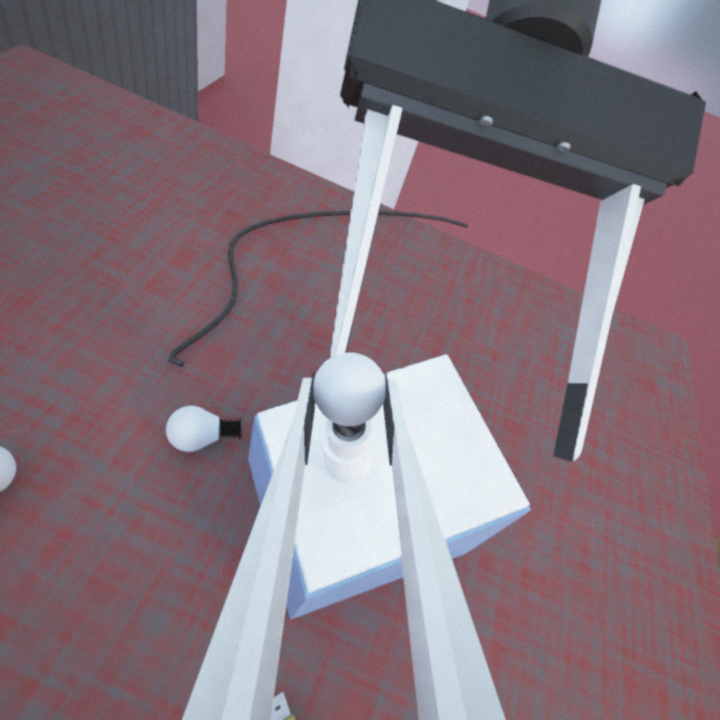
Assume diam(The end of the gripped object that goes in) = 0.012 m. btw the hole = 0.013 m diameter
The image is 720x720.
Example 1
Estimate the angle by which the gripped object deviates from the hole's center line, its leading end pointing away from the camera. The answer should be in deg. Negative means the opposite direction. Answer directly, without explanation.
0

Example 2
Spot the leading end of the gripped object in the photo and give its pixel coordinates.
(349, 423)

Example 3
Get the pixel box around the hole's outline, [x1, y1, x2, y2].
[331, 410, 366, 441]

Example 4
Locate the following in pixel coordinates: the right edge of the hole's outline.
(366, 425)

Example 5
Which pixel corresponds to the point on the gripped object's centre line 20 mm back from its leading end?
(349, 398)

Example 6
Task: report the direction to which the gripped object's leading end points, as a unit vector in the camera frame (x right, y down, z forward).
[-0.03, 0.53, 0.85]

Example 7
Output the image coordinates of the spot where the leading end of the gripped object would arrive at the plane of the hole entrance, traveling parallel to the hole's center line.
(349, 425)

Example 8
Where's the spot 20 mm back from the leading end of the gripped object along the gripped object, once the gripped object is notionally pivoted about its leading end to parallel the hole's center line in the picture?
(349, 398)

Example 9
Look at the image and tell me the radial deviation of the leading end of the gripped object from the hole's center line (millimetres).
0.0 mm
